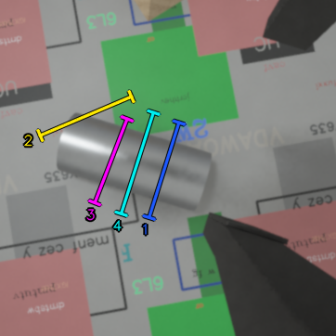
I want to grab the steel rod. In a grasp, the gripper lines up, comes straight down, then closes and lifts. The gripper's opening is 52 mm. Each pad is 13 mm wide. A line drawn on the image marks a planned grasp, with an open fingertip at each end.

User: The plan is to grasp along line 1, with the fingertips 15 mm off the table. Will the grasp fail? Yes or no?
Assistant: No
